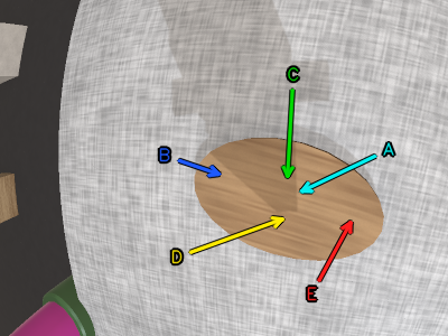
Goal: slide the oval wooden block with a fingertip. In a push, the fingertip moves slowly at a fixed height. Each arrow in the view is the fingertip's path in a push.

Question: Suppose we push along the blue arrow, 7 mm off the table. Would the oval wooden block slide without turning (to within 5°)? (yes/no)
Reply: yes
